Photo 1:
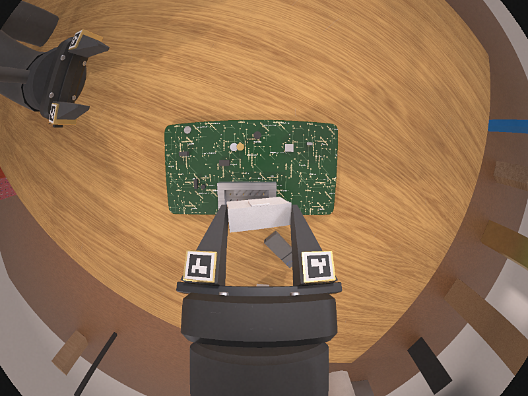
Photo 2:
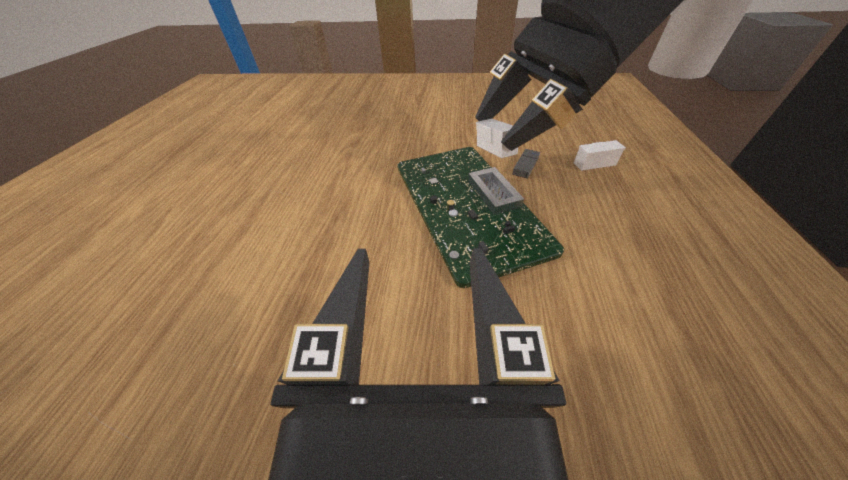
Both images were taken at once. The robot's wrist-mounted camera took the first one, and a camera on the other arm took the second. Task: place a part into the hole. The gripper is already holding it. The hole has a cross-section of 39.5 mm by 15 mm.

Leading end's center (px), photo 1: (254, 208)
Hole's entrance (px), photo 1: (246, 198)
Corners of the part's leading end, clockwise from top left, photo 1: (226, 201), (279, 196), (280, 215), (228, 221)
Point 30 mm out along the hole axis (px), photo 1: (244, 208)
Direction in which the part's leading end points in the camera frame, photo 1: [-0.24, -0.21, 0.95]
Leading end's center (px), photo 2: (496, 149)
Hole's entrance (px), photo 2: (495, 185)
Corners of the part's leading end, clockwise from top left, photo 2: (477, 146), (491, 142), (517, 154), (501, 158)
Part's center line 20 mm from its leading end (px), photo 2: (496, 125)
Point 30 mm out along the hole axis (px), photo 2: (500, 155)
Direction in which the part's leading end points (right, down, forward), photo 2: [0.12, 0.82, 0.56]
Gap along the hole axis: 31 mm
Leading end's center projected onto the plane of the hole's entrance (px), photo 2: (491, 180)
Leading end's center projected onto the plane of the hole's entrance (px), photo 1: (255, 198)
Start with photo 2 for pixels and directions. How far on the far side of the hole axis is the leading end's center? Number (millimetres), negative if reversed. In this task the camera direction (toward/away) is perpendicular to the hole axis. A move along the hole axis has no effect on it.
6
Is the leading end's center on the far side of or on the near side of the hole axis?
Far side
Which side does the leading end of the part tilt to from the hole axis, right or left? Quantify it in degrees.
Right, 8°
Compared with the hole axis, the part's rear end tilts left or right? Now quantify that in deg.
Left, 8°
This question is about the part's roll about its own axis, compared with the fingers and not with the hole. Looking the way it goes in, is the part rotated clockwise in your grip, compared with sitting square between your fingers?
No
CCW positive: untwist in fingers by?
-3°
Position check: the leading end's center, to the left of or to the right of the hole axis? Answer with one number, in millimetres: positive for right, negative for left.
-4
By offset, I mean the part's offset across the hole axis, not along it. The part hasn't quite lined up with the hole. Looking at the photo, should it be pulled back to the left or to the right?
It should be pulled back to the right.
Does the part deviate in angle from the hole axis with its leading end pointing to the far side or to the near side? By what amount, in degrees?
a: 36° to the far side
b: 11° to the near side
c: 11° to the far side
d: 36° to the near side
b
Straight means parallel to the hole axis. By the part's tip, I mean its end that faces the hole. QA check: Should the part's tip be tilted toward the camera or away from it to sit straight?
The tip should be tilted 11° away from the camera.
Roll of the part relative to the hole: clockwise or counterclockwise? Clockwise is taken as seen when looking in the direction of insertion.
Counterclockwise
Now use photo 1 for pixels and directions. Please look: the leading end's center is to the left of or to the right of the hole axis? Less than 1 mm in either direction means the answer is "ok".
Right
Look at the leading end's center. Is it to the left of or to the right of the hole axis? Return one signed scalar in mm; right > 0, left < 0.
8
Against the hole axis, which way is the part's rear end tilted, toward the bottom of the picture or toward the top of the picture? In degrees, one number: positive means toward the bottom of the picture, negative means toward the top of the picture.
0
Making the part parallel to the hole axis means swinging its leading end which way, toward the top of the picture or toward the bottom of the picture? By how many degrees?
0°
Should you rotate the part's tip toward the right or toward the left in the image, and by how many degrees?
Toward the right, 13°
